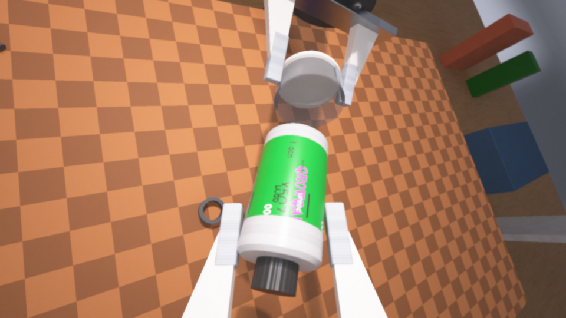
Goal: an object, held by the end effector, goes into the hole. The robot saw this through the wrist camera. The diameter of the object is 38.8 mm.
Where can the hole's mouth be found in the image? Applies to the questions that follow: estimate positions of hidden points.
[309, 104]
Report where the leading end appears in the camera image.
[296, 143]
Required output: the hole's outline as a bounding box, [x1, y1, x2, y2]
[275, 75, 343, 127]
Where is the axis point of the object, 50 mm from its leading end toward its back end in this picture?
[284, 219]
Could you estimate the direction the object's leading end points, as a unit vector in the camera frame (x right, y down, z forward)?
[0.16, -0.80, 0.58]
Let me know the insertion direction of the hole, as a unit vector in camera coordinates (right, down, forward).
[0.04, -0.81, 0.58]
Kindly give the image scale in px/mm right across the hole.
1.5
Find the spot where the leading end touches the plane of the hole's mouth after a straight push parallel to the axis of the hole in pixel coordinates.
[297, 112]
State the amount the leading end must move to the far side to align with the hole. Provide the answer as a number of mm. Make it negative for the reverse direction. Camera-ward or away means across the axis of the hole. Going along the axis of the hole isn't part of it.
-7
